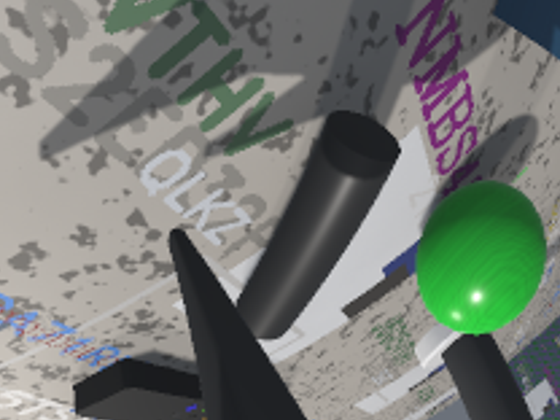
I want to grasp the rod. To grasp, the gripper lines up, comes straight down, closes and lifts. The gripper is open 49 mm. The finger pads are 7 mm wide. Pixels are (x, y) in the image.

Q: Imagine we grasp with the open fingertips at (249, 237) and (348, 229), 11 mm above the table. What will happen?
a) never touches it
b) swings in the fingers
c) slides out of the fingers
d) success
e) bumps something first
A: d
